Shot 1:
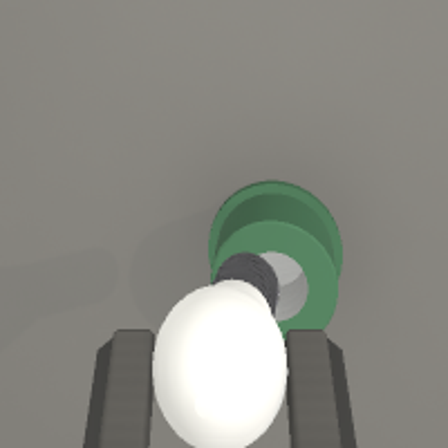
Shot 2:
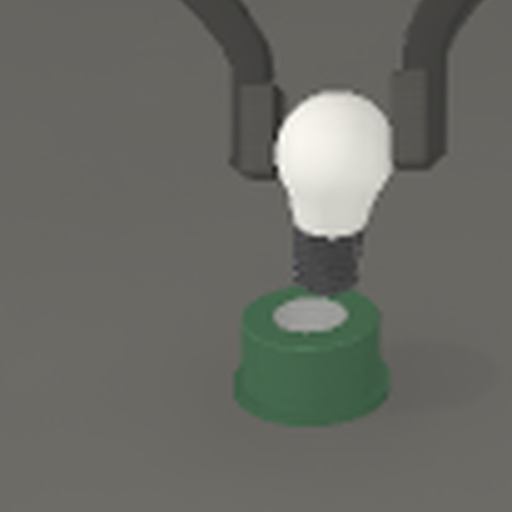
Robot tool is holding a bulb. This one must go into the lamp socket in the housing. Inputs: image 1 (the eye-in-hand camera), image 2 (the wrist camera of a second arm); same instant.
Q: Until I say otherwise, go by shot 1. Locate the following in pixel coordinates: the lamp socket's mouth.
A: (273, 286)

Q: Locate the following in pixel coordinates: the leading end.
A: (247, 285)

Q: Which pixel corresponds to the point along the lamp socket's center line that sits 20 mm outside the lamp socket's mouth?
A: (271, 356)

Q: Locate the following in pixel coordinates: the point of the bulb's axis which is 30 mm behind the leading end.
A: (211, 386)

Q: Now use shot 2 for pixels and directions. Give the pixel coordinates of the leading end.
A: (325, 278)

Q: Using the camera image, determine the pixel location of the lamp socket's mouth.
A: (309, 315)

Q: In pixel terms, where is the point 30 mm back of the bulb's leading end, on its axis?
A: (337, 122)

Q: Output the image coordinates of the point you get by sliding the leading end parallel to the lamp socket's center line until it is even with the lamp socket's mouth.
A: (326, 332)

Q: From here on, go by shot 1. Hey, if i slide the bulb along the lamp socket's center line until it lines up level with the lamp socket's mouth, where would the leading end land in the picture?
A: (250, 254)

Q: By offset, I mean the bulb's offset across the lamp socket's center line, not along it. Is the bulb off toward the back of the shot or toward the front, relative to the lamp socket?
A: Toward the front

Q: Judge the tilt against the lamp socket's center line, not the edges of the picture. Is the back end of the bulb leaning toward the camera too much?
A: Yes

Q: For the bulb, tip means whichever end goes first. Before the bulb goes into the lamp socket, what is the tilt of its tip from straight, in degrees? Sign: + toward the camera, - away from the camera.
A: -5.7°

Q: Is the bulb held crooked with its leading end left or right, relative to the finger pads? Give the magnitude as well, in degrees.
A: Right, 11.9°

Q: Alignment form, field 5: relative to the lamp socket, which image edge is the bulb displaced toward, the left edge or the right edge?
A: Left edge

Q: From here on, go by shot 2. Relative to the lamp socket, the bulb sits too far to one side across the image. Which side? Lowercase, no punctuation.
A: right
